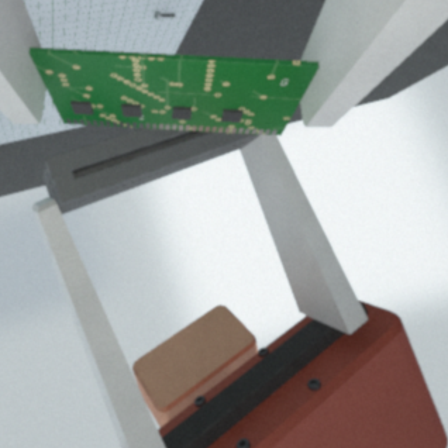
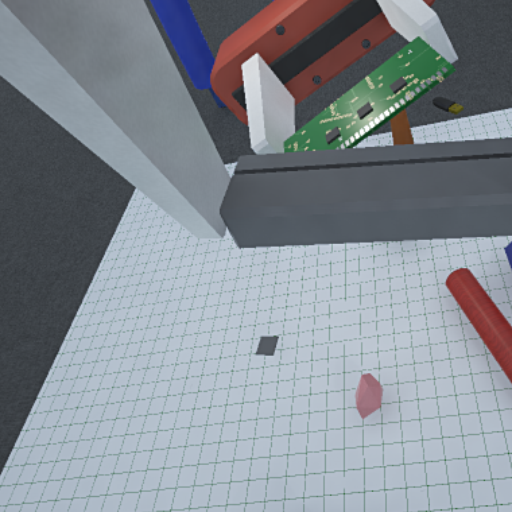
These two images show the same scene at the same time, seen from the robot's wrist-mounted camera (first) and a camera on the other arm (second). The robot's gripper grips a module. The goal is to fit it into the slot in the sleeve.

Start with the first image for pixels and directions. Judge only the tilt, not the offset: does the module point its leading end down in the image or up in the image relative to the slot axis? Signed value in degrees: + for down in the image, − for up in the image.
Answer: 3

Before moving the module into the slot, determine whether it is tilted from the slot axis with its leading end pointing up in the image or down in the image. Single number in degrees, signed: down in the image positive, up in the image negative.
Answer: 3

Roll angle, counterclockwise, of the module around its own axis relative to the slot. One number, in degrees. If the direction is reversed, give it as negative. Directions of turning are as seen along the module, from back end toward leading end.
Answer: -28

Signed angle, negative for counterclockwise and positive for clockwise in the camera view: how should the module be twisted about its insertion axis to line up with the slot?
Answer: -28°

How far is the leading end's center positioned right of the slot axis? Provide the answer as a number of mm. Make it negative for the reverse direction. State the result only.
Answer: -4

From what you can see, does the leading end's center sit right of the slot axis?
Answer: No

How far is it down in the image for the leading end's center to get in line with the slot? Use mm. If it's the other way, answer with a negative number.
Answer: -1

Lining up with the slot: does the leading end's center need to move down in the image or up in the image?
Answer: Up

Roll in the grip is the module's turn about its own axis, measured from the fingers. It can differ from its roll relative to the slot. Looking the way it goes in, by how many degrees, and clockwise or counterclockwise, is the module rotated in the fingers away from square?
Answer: It's rotated 3° clockwise away from square.

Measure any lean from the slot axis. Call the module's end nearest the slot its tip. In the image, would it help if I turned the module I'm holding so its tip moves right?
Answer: No

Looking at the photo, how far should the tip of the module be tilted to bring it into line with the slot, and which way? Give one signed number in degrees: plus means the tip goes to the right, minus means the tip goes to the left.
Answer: -17°
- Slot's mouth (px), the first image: (168, 142)
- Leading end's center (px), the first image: (172, 127)
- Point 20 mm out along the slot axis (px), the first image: (187, 121)
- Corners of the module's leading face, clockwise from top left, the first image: (68, 119), (276, 130), (277, 135), (68, 124)
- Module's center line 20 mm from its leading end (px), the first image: (172, 96)
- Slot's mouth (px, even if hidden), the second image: (378, 166)
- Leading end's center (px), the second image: (367, 134)
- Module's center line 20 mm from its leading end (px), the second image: (357, 111)
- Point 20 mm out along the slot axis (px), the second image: (380, 126)
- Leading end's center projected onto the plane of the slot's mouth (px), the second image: (365, 168)
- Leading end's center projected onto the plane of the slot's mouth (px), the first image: (157, 145)
